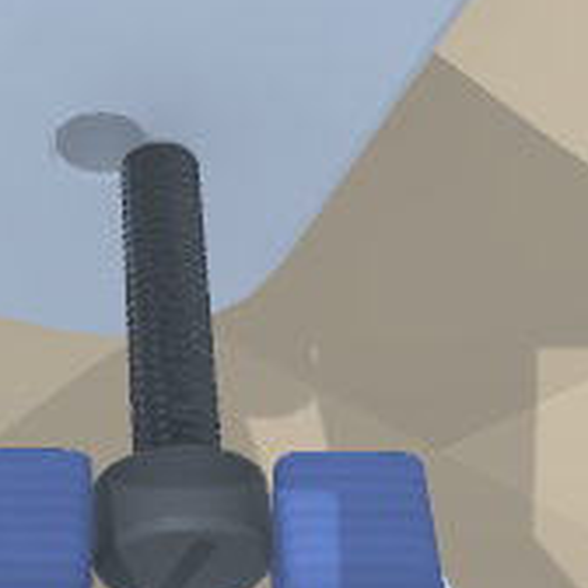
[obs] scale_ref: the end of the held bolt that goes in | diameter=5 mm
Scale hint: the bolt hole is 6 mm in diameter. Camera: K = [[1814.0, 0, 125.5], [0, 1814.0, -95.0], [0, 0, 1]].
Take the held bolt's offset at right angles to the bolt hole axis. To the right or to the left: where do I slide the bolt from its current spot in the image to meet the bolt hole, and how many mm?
To the left, 4 mm

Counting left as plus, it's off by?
-4 mm

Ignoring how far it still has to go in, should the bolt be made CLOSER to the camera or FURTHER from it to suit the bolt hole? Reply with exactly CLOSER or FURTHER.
FURTHER

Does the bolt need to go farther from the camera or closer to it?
Farther from the camera, by 1 mm.

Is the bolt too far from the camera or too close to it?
Too close to the camera, by 1 mm.

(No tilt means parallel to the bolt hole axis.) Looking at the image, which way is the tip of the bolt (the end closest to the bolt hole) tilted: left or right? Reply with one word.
left

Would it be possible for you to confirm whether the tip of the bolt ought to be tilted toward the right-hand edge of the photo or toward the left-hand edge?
It ought to be tilted toward the right-hand edge.
